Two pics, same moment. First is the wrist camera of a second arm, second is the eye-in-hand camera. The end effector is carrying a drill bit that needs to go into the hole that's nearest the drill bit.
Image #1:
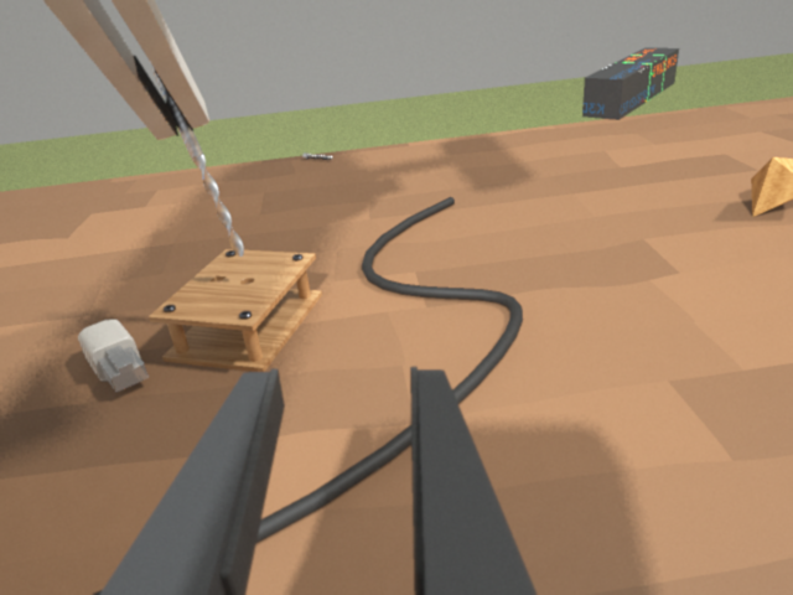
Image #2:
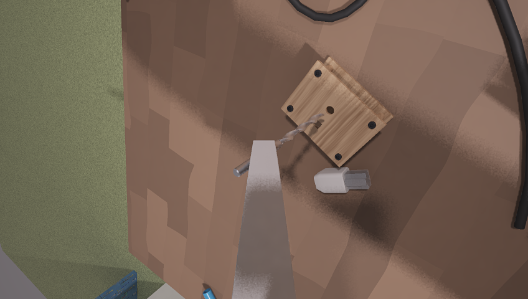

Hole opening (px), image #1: (247, 281)
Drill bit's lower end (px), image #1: (241, 255)
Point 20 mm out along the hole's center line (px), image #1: (236, 234)
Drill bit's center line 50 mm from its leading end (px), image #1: (184, 127)
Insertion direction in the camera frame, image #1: [0.09, 0.86, 0.50]
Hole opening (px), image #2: (329, 110)
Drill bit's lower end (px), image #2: (321, 114)
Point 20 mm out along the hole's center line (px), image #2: (316, 119)
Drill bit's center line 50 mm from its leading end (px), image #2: (266, 152)
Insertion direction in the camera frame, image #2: [0.54, -0.34, 0.77]
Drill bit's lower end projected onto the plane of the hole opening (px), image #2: (328, 110)
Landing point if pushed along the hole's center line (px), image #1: (247, 280)
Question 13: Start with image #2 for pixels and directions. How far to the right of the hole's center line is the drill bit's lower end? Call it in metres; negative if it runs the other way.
-0.0009
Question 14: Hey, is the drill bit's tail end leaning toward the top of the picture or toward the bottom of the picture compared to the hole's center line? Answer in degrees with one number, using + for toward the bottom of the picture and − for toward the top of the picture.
10
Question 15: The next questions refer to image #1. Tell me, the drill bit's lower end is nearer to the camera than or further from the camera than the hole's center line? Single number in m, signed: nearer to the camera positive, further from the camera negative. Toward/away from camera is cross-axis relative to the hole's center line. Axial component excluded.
-0.0009
